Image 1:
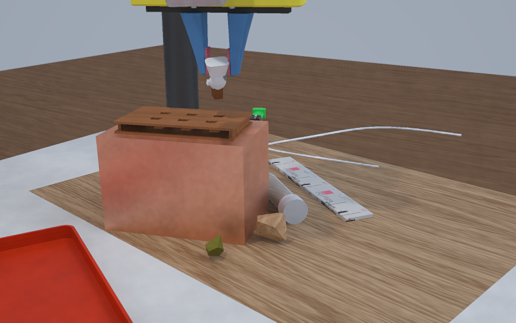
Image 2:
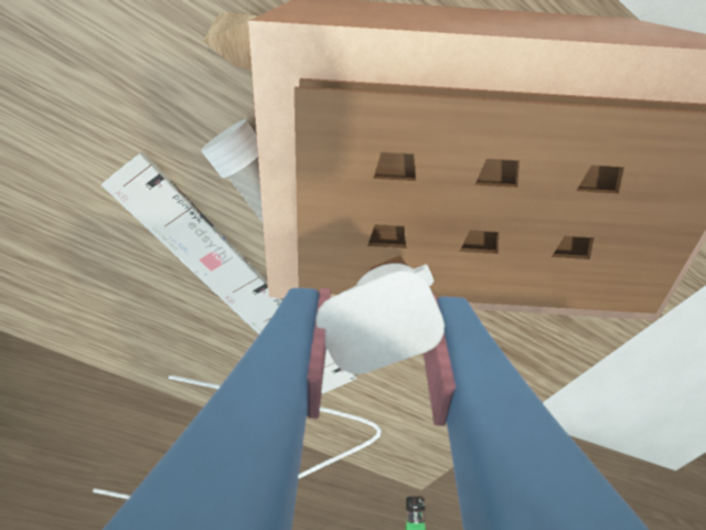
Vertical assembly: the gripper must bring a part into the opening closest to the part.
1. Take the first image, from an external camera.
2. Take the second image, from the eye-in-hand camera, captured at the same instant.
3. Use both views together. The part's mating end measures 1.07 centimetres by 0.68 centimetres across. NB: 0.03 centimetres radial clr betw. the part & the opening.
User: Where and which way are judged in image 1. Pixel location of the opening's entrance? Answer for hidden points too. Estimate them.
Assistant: x=218, y=116
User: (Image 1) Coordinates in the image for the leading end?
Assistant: x=218, y=97
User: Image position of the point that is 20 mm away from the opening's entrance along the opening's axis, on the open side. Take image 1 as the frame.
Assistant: x=218, y=94
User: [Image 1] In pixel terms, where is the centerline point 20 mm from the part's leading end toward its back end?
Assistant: x=217, y=78
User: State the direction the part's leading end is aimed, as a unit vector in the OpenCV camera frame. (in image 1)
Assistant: [-0.02, 0.75, 0.66]
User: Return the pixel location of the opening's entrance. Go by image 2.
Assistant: x=388, y=236
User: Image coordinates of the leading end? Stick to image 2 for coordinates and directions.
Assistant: x=391, y=273
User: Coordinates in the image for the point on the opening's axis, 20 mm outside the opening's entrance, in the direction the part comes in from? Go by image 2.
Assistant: x=391, y=278
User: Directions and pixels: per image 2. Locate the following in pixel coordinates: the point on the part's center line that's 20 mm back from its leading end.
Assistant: x=385, y=295
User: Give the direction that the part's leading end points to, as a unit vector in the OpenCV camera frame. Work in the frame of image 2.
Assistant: [0.14, -0.21, 0.97]
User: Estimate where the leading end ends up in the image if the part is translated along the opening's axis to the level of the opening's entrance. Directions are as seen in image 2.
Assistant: x=388, y=236
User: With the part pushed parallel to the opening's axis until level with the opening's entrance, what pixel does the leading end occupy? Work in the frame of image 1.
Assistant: x=218, y=116
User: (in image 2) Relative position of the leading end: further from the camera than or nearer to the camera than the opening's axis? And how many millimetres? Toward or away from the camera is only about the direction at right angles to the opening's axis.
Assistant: 0 mm
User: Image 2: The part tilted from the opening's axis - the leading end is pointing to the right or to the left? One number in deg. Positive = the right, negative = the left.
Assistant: 4.1
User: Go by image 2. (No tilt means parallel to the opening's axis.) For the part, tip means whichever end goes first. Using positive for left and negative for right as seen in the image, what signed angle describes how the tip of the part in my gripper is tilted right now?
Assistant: -4.1°
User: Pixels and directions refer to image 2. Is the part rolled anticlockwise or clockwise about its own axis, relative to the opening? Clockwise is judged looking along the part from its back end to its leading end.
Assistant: anticlockwise
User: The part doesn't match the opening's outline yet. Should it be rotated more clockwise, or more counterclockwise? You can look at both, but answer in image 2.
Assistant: It should be rotated more clockwise.
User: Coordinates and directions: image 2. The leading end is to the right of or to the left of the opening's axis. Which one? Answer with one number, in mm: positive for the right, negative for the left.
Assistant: 0
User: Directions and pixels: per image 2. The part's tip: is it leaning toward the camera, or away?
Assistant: away
